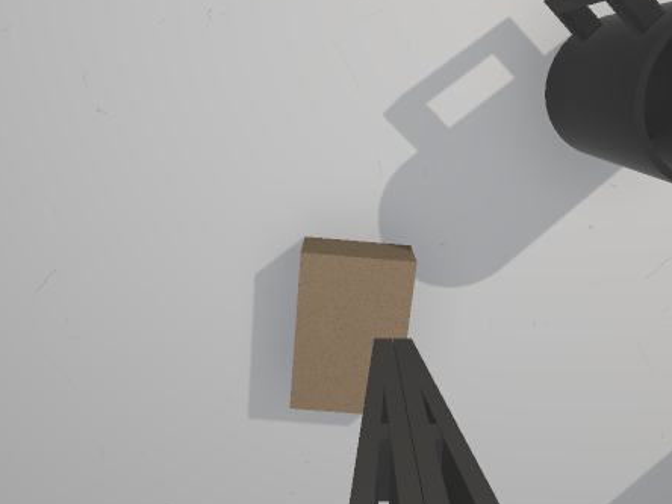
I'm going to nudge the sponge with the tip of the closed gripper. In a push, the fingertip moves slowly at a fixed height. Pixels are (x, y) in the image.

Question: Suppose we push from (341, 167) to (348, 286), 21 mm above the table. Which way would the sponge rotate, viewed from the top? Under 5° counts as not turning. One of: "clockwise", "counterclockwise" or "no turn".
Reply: no turn
